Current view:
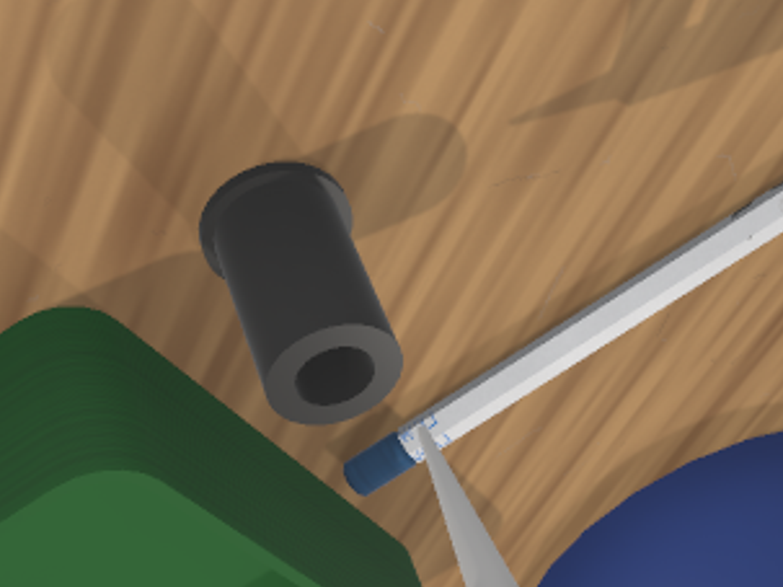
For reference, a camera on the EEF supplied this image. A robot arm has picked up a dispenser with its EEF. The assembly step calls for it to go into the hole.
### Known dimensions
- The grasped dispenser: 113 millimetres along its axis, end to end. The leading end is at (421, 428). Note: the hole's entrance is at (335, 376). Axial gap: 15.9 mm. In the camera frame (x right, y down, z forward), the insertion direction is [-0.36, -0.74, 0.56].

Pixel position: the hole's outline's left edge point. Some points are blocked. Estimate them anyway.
(296, 392)
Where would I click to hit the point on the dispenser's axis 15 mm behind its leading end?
(456, 507)
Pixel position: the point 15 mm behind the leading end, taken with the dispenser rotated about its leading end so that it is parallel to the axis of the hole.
(455, 506)
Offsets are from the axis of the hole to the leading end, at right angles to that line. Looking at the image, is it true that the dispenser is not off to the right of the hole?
No
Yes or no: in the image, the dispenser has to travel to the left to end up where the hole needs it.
Yes
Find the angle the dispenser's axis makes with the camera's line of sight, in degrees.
55
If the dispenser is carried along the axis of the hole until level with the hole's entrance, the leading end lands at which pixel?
(388, 352)
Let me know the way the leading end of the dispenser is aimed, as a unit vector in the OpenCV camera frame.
[-0.37, -0.76, 0.54]
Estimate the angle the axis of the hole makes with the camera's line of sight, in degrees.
49
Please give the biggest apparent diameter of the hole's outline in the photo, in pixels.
83
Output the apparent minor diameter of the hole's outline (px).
54
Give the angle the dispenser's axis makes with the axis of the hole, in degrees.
2
